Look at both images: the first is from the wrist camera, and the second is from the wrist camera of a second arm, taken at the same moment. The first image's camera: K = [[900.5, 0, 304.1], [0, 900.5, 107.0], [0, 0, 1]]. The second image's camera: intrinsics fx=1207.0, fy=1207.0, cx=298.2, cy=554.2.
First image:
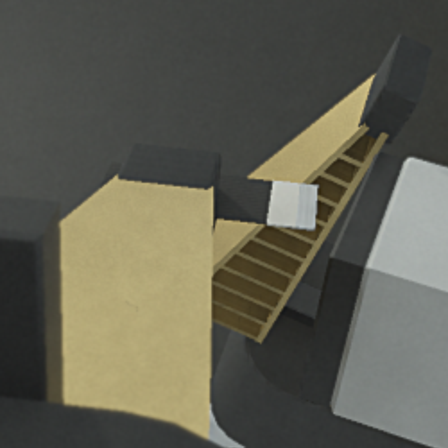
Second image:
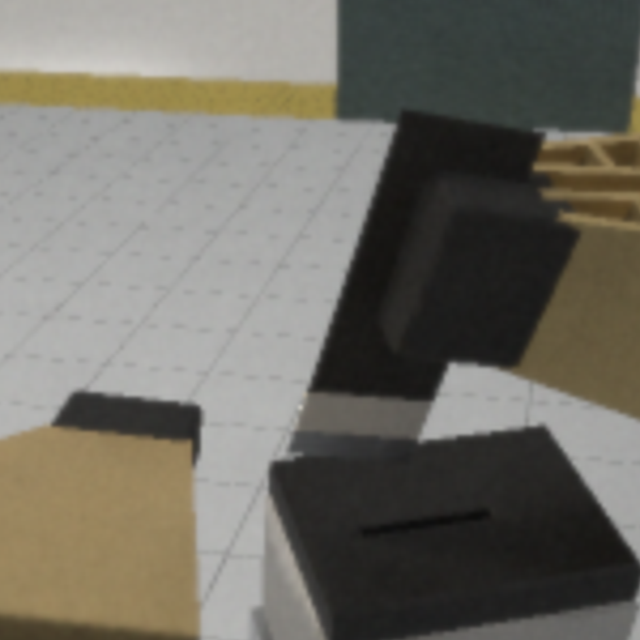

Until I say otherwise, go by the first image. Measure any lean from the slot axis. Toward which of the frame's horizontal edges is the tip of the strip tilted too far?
Toward the top edge

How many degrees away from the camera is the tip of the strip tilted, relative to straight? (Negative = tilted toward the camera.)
8.3°

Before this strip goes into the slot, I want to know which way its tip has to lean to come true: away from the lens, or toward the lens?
Toward the lens

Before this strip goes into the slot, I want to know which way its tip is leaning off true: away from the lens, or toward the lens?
Away from the lens

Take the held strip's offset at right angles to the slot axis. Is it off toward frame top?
Yes

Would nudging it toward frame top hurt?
Yes

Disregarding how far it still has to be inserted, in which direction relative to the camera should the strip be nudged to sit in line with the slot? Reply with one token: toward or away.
toward

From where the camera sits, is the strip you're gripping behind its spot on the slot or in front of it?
Behind
